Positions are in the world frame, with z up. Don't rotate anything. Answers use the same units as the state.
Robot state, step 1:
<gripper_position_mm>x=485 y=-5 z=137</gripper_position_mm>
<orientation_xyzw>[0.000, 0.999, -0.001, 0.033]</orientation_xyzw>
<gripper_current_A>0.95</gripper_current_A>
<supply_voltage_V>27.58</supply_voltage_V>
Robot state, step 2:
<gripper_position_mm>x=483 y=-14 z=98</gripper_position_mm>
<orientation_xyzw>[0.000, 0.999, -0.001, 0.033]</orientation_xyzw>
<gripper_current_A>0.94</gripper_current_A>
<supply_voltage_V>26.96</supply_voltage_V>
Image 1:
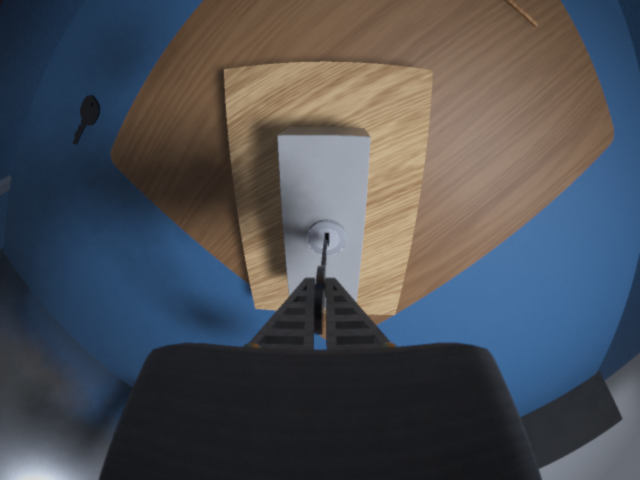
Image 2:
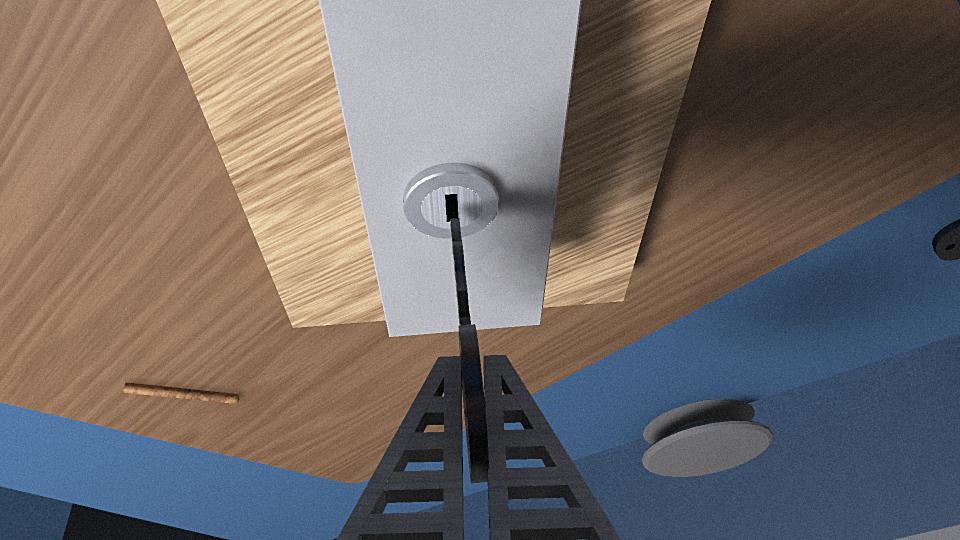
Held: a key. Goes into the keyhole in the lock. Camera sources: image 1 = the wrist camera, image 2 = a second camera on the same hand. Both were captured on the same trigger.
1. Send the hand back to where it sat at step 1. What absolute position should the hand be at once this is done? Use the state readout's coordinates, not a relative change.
x=485 y=-5 z=137
